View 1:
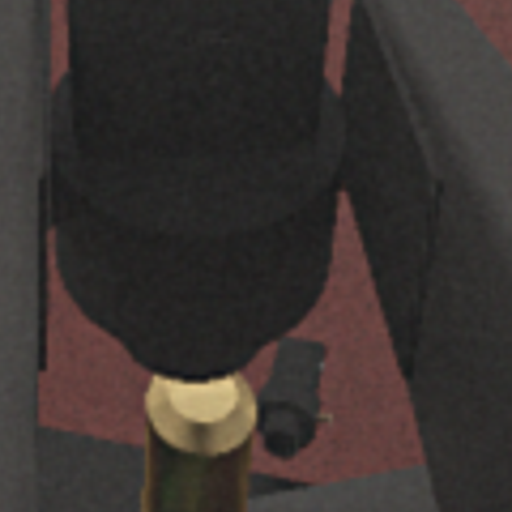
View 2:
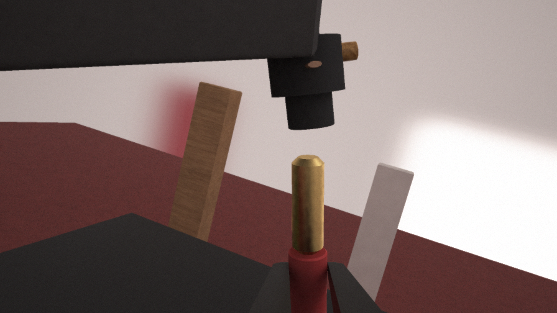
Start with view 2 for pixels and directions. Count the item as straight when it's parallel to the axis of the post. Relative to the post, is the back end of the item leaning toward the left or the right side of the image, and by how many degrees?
Toward the left side, 6 degrees
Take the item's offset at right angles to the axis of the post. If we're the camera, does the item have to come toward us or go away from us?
toward us
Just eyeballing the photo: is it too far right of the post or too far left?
It's too far right.
